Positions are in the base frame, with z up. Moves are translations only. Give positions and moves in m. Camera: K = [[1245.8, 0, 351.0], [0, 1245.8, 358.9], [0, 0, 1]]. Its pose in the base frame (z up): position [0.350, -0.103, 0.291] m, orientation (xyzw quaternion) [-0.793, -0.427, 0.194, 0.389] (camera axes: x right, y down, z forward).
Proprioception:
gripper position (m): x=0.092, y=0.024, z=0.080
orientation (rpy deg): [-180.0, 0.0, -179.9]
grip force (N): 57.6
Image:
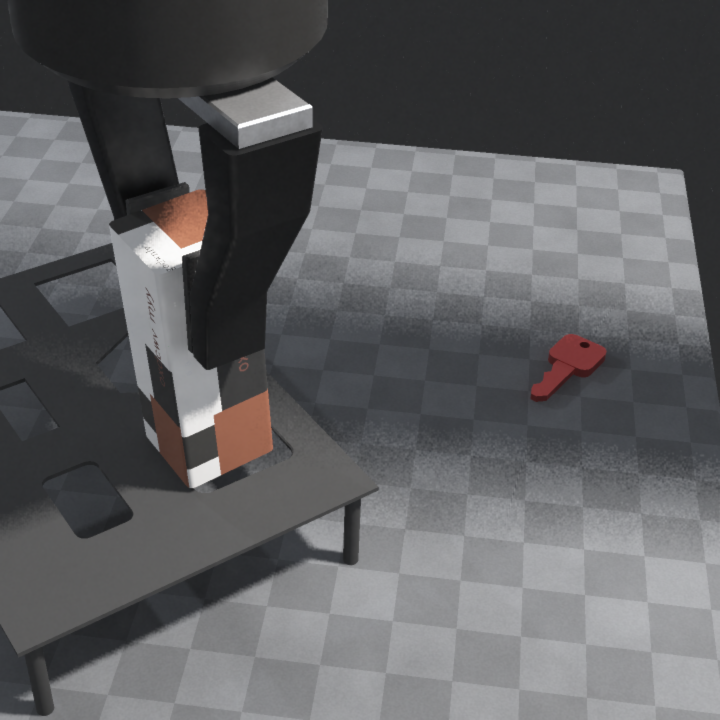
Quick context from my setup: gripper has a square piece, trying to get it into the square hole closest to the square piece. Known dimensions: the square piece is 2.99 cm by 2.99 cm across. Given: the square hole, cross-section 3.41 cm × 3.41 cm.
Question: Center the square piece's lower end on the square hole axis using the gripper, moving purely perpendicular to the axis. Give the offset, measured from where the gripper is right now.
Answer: x=0.000, y=0.005, z=0.000
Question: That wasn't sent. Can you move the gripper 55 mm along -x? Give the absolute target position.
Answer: x=0.037, y=0.024, z=0.080
